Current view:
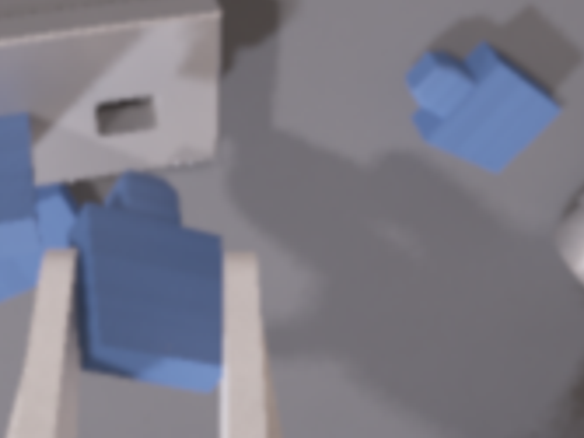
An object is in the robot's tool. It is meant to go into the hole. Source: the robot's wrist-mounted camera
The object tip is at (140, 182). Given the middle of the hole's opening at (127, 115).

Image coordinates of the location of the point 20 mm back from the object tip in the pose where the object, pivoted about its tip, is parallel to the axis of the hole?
(168, 288)

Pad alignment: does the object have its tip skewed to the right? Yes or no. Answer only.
no

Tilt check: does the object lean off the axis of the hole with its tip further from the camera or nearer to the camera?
nearer

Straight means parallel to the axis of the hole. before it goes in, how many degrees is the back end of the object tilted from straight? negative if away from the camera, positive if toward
-5°

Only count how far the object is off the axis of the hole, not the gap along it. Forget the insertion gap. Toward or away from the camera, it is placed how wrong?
Too far away from the camera

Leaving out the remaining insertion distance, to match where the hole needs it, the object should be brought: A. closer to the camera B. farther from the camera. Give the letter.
A

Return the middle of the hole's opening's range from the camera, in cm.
14.5 cm

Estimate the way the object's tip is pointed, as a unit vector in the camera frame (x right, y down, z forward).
[-0.12, -0.79, 0.60]

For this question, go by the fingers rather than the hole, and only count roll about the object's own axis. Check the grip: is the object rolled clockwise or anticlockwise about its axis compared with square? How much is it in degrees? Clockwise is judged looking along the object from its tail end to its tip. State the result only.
clockwise, 27 deg

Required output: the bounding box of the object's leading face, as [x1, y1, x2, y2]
[113, 167, 167, 197]

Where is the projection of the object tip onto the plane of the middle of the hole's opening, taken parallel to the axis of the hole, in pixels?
(128, 135)

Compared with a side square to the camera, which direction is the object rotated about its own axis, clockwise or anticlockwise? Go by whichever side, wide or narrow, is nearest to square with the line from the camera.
clockwise

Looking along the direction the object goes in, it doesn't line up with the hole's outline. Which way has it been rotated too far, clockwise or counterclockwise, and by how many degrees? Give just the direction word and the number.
clockwise 27

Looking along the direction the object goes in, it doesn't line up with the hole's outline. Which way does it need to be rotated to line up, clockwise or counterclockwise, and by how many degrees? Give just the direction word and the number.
counterclockwise 27

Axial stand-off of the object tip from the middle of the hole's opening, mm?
11 mm
